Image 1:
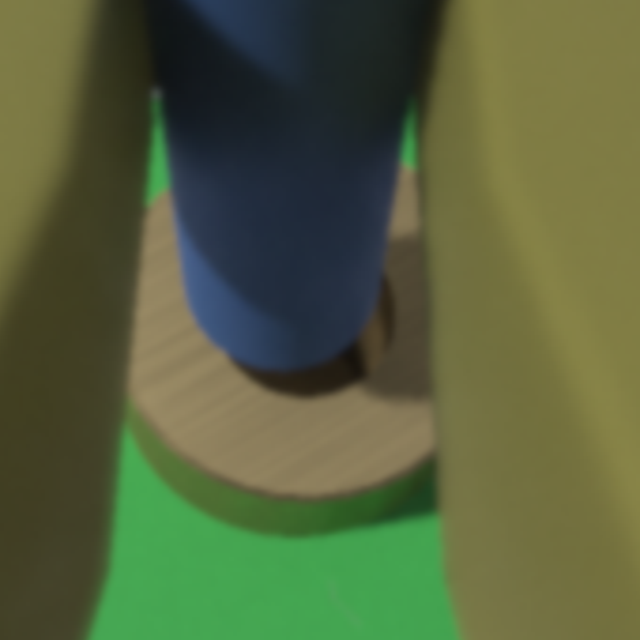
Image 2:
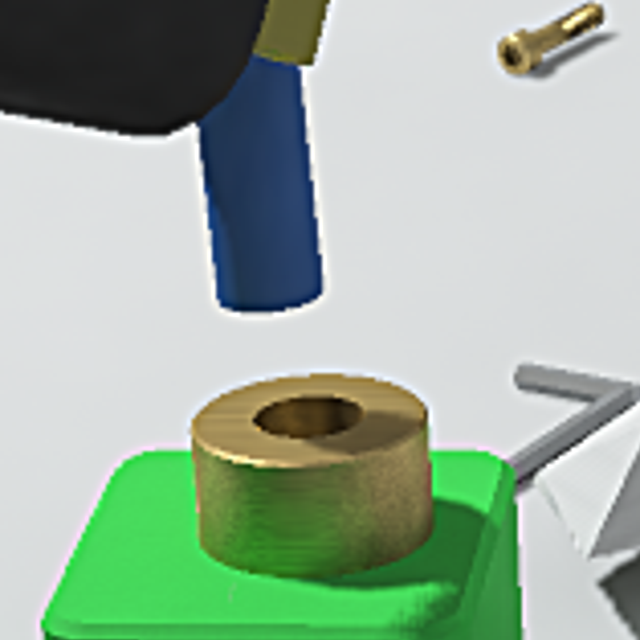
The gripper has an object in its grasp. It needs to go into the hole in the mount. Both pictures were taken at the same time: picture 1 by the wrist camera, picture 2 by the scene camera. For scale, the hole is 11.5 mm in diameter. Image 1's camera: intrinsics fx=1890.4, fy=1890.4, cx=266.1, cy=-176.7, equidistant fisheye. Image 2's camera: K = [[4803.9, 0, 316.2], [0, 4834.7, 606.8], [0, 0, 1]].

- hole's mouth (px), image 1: (305, 311)
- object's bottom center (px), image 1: (281, 275)
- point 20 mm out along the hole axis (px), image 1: (327, 201)
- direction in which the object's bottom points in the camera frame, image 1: [0.00, 0.52, 0.86]
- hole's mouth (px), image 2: (308, 416)
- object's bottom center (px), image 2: (271, 294)
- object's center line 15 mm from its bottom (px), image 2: (254, 154)
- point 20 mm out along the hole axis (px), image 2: (296, 233)
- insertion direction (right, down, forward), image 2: [0.06, 0.91, 0.41]
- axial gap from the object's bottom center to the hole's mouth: 14 mm
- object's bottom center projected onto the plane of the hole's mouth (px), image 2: (279, 419)
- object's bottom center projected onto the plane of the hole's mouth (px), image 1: (271, 342)

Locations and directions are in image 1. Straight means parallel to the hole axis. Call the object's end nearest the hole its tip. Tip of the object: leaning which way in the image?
Right

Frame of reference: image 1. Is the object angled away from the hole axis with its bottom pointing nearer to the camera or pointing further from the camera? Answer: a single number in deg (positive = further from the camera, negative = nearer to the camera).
1

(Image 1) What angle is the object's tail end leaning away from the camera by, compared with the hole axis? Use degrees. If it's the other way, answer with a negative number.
-1

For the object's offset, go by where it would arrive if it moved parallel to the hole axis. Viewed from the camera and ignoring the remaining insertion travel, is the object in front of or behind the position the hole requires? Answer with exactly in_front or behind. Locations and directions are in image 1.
in_front

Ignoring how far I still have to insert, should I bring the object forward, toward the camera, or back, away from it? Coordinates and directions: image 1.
I should bring it back.
